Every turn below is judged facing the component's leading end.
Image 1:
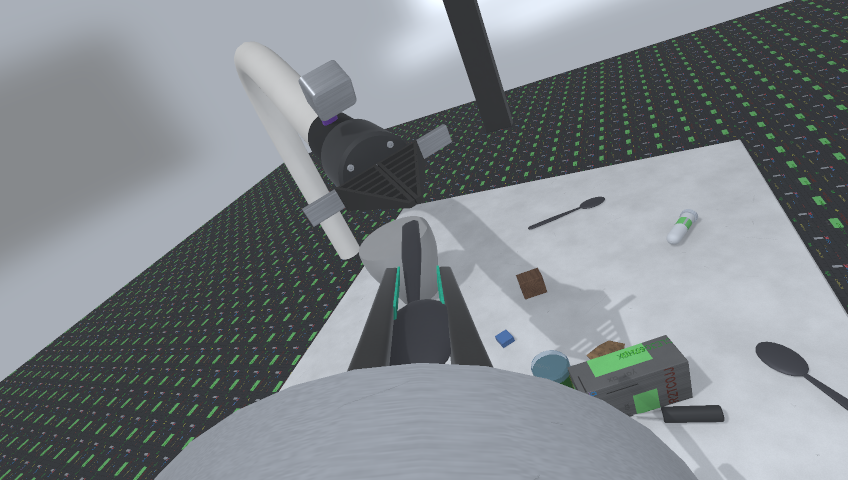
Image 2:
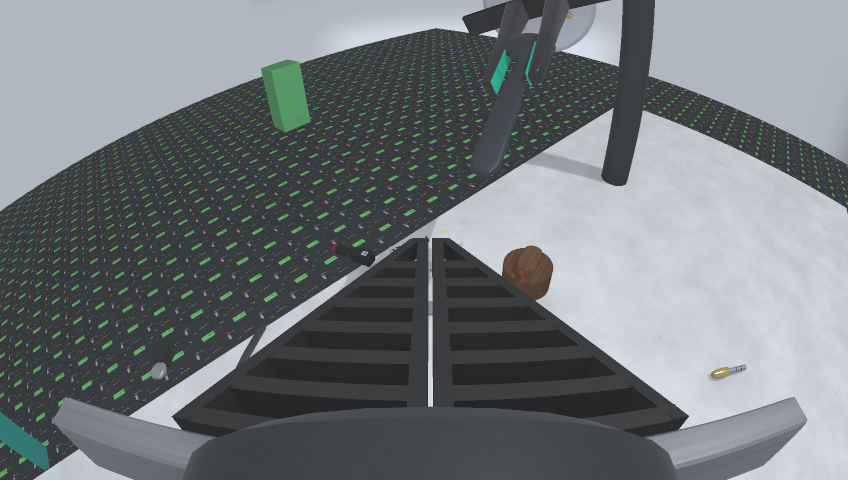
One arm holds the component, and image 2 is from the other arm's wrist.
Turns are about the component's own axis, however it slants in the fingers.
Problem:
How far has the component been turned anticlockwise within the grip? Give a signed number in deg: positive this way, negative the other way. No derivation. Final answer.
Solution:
-22
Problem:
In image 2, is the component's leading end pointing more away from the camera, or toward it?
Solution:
Toward
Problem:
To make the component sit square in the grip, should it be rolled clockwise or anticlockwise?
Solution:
Anticlockwise
